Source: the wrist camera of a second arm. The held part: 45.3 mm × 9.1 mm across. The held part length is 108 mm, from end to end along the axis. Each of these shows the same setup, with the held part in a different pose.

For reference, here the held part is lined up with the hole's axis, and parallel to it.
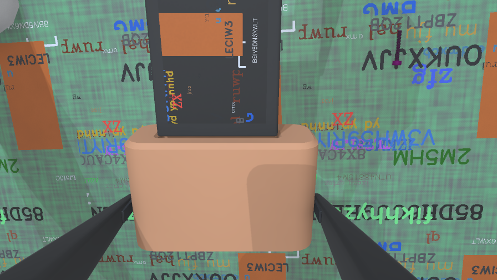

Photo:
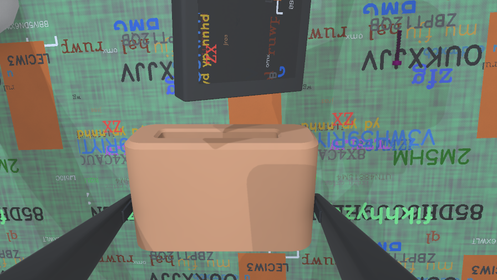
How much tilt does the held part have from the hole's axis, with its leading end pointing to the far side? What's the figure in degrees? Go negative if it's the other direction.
1.3
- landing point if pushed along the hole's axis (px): (243, 143)
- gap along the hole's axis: 18 mm

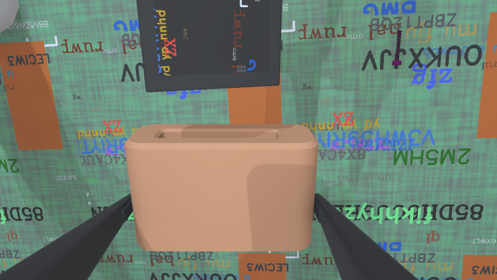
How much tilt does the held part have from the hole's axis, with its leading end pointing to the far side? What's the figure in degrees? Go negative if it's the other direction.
0.0
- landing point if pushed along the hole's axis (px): (216, 140)
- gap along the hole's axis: 19 mm

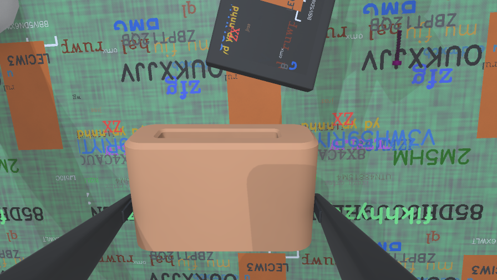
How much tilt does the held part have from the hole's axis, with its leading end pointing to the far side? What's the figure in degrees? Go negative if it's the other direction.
-17.9
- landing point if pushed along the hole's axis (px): (258, 121)
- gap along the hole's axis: 19 mm

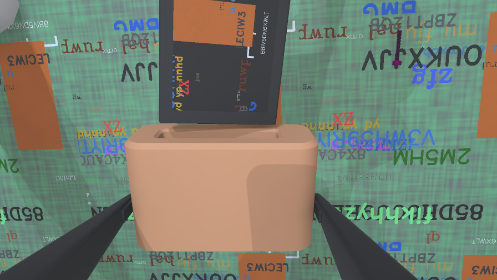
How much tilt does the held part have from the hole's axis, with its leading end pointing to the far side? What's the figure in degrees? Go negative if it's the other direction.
-0.3
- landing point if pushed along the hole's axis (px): (219, 130)
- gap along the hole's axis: 4 mm

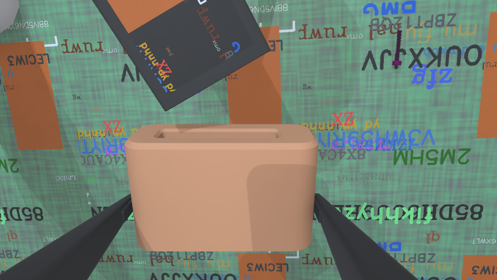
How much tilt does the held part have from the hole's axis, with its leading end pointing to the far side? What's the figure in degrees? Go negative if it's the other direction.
-3.0
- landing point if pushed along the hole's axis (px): (218, 130)
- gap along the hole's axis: 20 mm

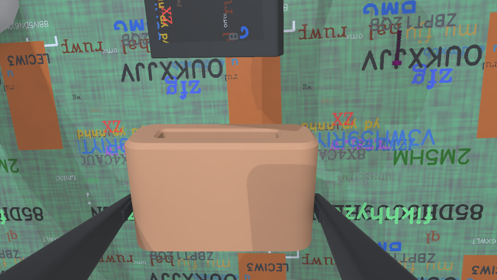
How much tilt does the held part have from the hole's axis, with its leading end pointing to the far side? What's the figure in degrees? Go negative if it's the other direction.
-1.0
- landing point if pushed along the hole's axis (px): (218, 139)
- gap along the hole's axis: 29 mm

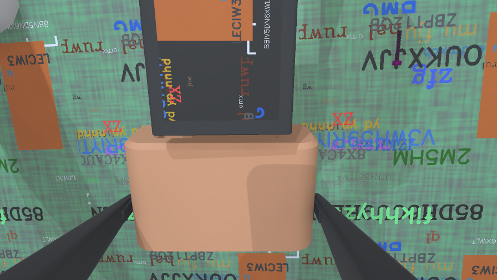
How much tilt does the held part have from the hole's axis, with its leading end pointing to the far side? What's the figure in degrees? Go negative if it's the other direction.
0.0
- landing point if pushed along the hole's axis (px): (223, 147)
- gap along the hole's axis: 6 mm
